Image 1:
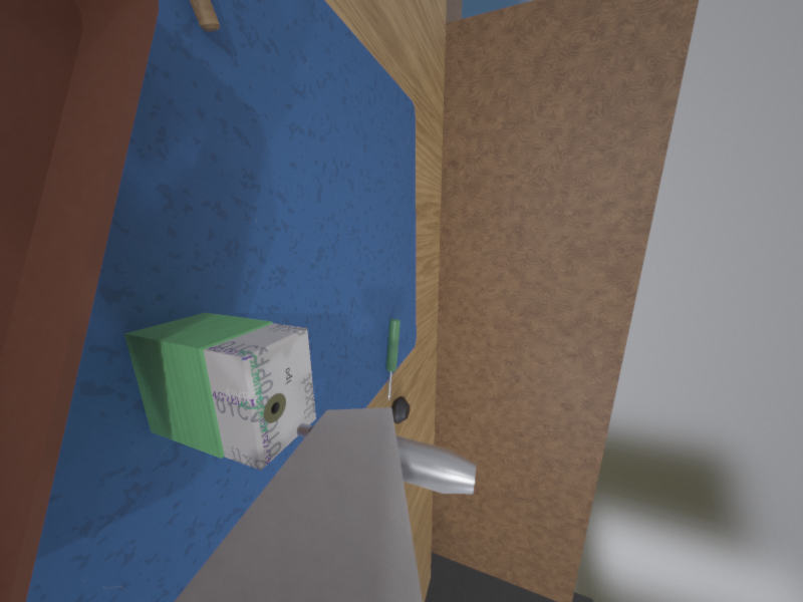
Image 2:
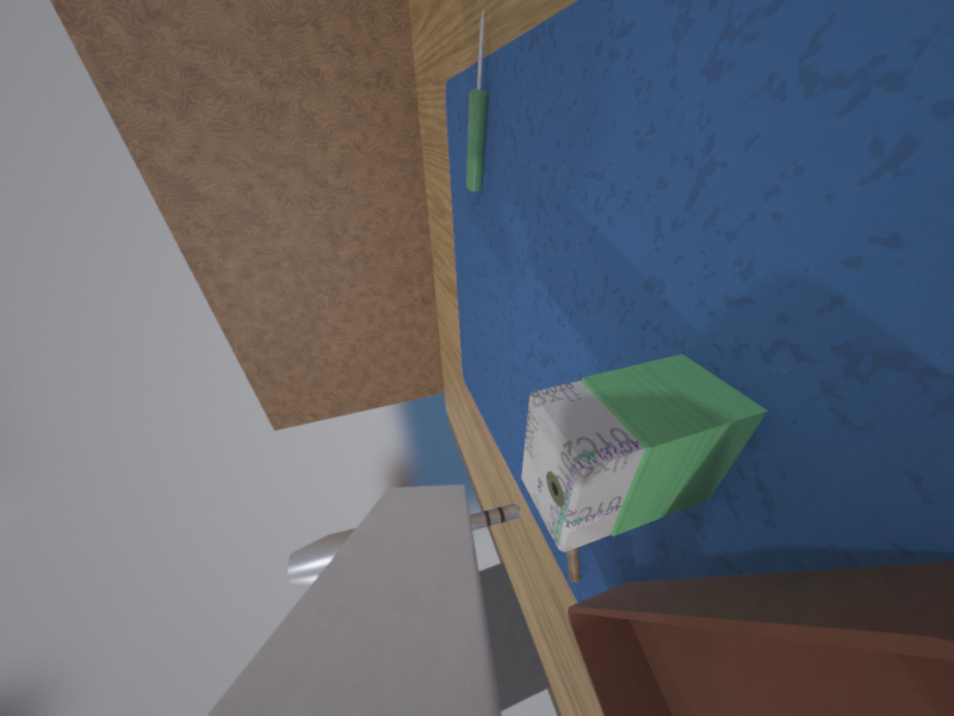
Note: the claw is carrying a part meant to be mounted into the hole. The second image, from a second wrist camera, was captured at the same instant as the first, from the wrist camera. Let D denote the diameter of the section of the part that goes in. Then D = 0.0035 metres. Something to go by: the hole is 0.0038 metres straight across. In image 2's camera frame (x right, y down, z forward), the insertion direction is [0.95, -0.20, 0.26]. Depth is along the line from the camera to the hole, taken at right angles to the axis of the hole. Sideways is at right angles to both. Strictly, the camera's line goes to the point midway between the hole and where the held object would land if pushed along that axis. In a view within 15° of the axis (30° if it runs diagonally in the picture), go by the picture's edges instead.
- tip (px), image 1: [299, 428]
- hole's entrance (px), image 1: [275, 407]
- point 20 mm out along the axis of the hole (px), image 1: [328, 422]
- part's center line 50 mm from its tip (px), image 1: [472, 478]
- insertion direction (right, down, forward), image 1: [-0.94, -0.09, 0.34]
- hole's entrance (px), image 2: [554, 488]
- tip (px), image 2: [518, 510]
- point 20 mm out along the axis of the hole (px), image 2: [483, 511]
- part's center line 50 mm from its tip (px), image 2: [295, 568]
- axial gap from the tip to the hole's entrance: 0.0122 m
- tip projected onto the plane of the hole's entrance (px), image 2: [562, 495]
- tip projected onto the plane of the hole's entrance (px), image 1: [267, 419]
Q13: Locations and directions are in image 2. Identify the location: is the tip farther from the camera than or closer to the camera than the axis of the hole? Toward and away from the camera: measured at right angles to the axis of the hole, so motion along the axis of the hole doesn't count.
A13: closer
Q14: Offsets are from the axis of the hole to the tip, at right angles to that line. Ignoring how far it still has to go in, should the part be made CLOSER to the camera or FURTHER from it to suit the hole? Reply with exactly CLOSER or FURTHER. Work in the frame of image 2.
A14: FURTHER
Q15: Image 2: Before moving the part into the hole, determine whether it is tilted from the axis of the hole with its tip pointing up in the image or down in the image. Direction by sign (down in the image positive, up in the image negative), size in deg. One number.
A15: 3
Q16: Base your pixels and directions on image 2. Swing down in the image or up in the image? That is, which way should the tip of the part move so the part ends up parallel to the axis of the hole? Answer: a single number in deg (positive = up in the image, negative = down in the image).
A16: 3
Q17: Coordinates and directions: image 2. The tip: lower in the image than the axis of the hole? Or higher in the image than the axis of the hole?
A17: lower
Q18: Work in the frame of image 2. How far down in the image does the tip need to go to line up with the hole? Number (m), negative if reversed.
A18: -0.0021
